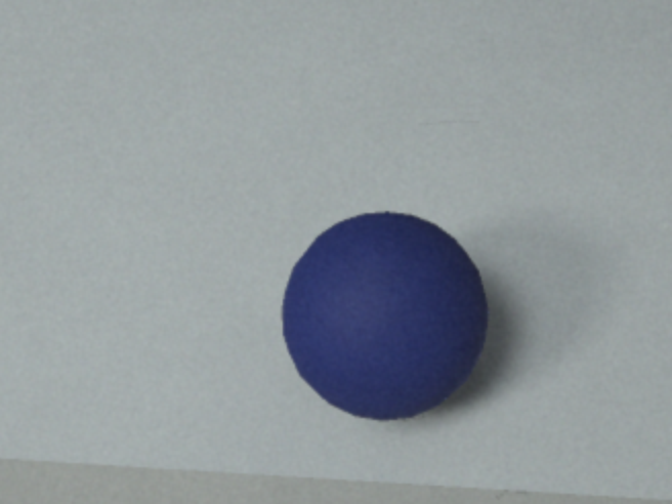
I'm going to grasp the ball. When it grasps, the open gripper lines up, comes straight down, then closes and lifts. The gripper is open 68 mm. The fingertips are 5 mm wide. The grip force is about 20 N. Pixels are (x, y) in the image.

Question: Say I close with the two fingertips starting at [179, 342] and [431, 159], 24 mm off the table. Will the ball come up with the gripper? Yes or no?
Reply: No
